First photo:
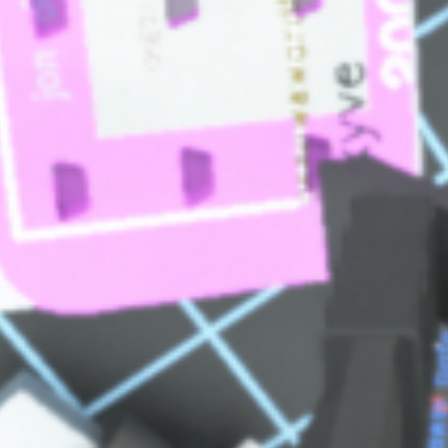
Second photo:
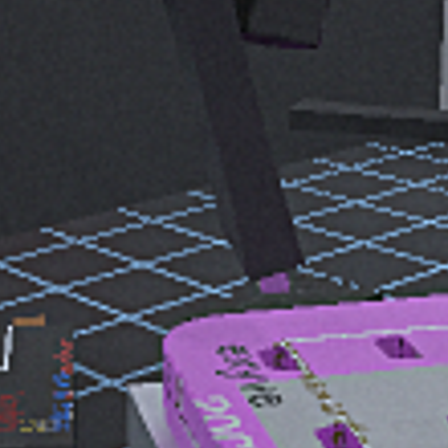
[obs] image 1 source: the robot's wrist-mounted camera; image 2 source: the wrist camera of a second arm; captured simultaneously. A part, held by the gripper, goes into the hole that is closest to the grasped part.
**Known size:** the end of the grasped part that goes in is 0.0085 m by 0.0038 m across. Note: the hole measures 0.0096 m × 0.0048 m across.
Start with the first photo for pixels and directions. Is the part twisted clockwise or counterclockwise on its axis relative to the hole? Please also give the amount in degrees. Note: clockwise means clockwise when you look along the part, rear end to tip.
Clockwise, 1°

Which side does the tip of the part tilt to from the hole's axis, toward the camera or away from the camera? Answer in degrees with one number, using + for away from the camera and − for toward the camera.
5

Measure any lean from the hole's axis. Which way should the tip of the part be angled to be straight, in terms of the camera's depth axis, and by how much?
Toward the camera, 5°

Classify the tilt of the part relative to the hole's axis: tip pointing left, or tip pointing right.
Left

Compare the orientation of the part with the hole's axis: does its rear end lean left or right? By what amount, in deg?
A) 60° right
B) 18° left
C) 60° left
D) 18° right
D

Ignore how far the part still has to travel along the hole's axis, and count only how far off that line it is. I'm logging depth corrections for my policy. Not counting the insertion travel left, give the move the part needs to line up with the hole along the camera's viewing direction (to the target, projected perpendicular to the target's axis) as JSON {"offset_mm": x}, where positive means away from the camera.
{"offset_mm": -3.8}

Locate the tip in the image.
(330, 210)

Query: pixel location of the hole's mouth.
(318, 162)

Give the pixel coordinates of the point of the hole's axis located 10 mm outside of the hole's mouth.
(327, 184)

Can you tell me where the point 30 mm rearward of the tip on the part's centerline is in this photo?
(426, 246)

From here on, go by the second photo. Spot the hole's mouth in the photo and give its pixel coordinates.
(277, 359)

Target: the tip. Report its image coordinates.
(270, 280)

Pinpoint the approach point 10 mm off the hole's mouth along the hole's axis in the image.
(278, 293)

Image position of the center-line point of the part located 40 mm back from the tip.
(203, 27)

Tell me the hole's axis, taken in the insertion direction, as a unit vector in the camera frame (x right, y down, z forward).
[0.02, 0.94, 0.33]

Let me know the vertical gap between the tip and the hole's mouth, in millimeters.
10.6 mm

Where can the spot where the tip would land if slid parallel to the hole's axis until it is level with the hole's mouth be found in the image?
(269, 349)

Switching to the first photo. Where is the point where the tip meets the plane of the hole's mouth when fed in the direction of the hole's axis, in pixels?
(320, 186)
